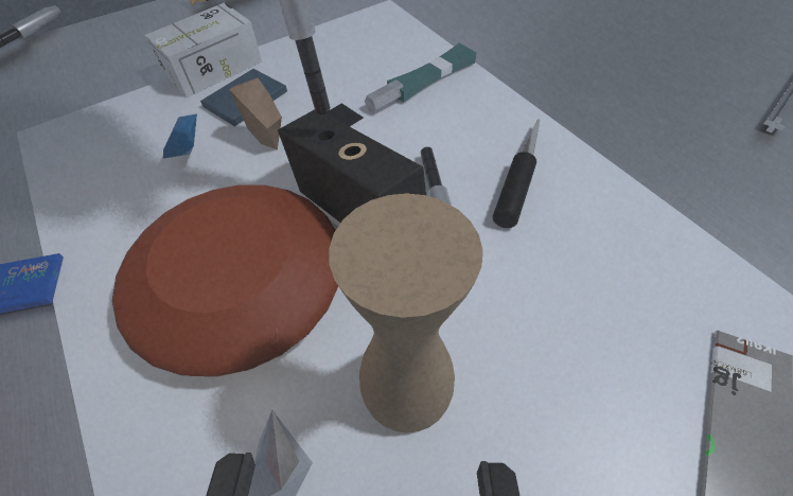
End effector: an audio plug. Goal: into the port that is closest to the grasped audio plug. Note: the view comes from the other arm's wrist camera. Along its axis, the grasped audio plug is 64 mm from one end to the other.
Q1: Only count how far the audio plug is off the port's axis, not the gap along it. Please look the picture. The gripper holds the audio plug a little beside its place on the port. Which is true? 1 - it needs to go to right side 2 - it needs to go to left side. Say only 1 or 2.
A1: 2
